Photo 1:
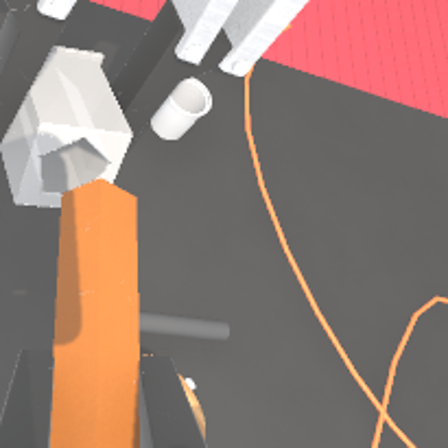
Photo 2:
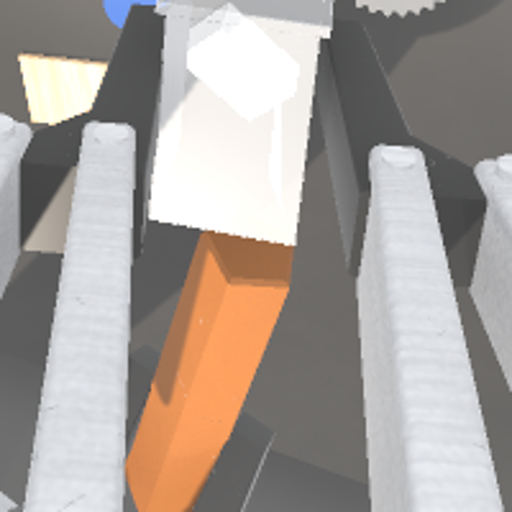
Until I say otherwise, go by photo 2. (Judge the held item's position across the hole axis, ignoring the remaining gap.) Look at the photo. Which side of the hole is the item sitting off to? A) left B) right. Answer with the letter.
B
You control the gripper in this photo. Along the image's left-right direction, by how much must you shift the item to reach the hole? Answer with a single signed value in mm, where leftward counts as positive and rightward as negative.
+4.8 mm
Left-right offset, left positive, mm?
-4.8 mm
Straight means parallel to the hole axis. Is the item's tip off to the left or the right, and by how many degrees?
The right, 10°
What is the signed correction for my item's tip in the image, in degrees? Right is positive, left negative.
-10°
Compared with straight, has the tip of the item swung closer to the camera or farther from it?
closer
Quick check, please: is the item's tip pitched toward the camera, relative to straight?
Yes
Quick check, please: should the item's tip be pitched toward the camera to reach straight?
No
